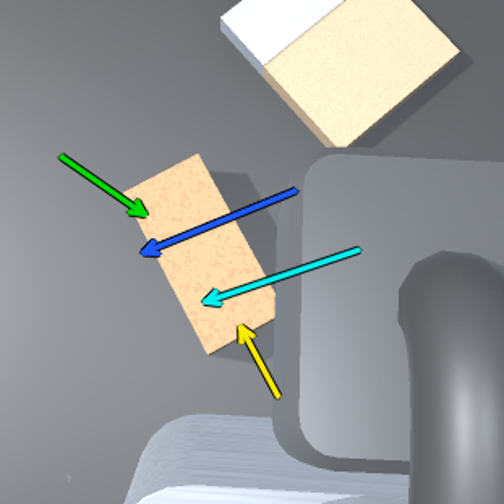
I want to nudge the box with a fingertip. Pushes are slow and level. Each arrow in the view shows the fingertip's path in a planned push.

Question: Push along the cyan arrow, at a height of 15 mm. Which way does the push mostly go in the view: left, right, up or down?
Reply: left

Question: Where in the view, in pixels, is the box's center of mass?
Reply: (203, 256)

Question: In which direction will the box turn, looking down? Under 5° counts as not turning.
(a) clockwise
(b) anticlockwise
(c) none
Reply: a
